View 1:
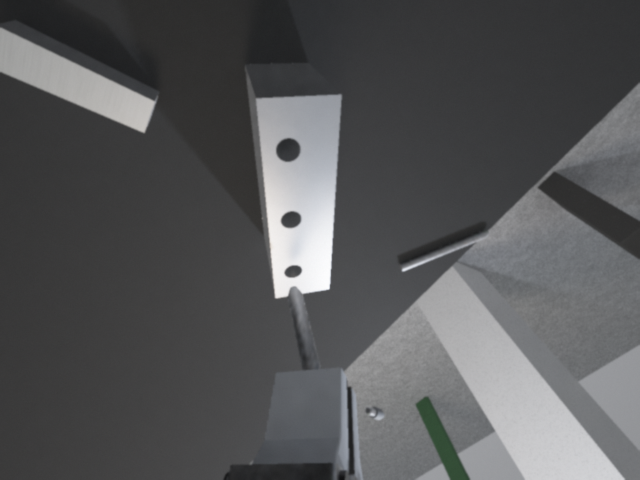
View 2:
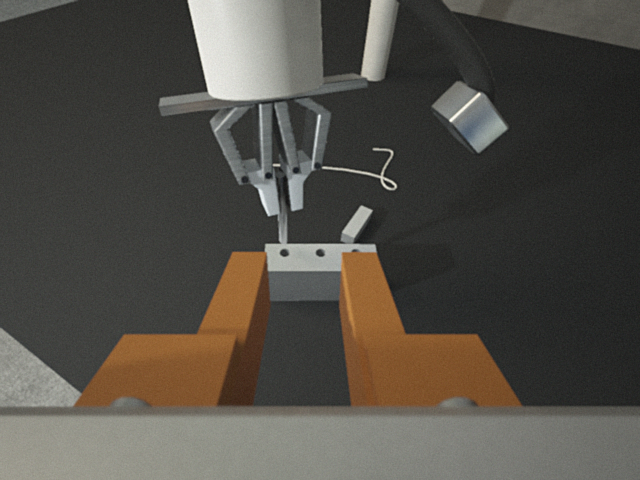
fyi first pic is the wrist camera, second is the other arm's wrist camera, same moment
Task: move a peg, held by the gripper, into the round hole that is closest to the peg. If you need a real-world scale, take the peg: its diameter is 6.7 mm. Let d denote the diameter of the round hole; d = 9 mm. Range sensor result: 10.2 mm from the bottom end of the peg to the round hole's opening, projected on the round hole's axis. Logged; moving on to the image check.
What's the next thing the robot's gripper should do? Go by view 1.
Move the peg 1.9 mm right. Then push it straight in.
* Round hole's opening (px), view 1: (293, 271)
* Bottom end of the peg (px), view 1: (293, 288)
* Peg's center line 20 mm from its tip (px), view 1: (301, 325)
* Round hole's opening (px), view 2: (284, 252)
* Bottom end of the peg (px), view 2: (283, 243)
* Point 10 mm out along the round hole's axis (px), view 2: (284, 245)
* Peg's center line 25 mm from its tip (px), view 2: (282, 223)
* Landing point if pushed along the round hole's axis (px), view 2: (284, 251)
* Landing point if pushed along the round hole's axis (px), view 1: (289, 272)
